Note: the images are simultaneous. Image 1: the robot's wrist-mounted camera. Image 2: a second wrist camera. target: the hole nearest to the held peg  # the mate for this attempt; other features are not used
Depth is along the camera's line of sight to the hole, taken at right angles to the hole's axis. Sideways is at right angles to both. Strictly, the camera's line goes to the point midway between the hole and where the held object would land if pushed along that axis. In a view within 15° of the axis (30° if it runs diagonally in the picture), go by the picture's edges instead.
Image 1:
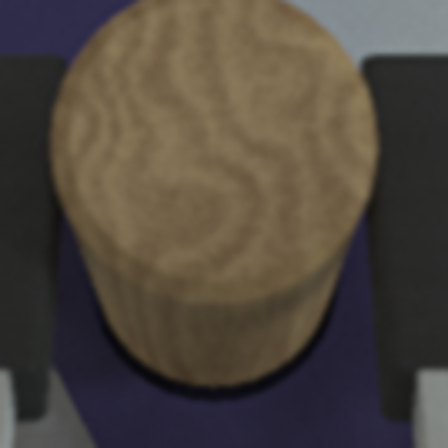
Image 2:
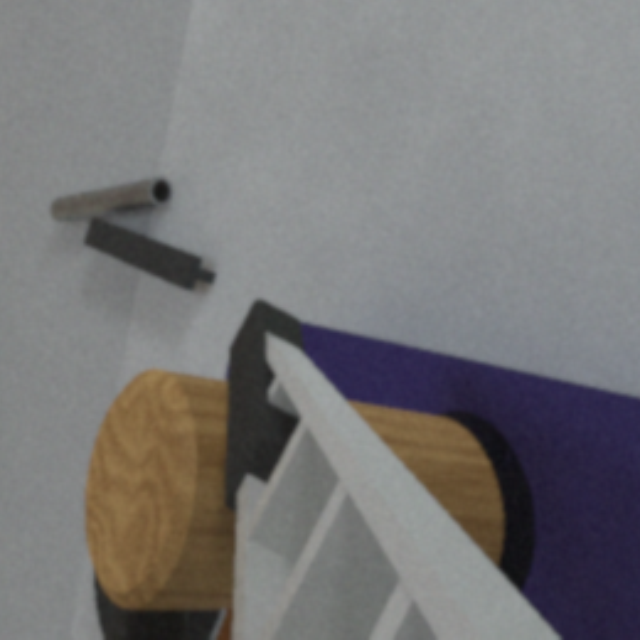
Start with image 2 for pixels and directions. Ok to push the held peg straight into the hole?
Yes. It's lined up and straight, so push it straight in.
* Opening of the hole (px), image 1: (214,271)
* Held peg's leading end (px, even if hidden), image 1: (214,265)
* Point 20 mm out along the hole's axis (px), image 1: (214,235)
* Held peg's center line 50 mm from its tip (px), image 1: (213,156)
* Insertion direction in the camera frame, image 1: [0.00, 0.38, 0.93]
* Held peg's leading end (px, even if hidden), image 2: (445,506)
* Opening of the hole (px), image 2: (464,507)
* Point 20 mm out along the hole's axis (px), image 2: (374,498)
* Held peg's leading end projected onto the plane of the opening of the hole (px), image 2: (465,508)
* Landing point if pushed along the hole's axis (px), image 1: (214,273)
